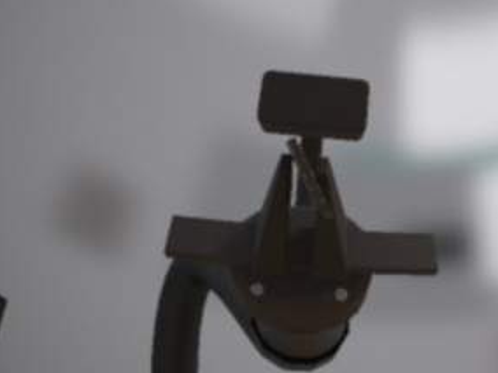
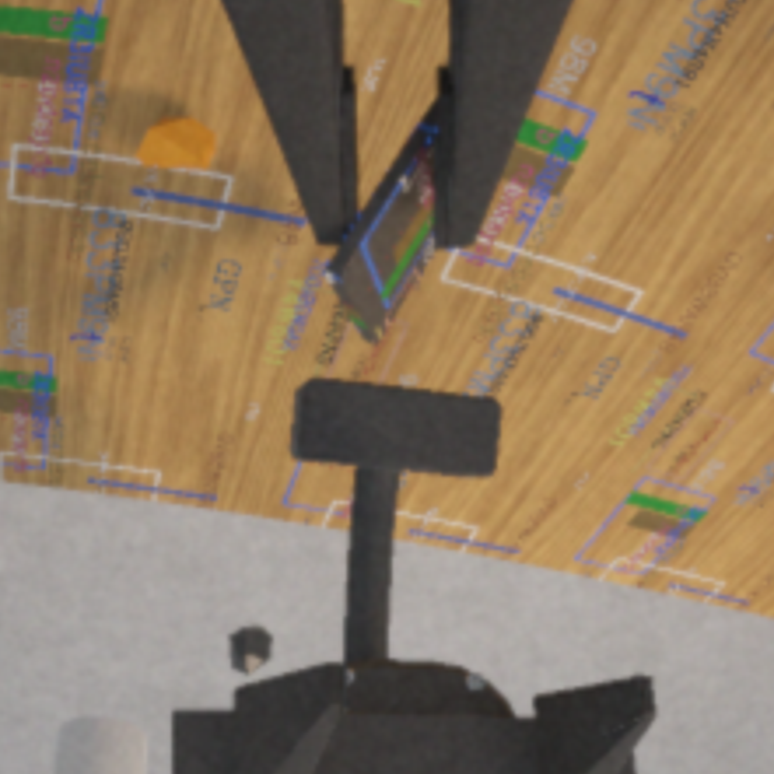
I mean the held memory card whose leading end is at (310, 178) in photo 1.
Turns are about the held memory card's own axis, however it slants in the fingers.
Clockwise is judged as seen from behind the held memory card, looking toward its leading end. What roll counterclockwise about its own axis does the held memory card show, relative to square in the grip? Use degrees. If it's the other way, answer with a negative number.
-29

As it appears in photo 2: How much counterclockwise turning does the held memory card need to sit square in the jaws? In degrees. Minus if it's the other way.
29

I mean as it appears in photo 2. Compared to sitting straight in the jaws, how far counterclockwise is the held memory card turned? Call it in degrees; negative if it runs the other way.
-29

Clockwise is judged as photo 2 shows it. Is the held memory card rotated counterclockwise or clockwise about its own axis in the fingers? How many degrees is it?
29° clockwise
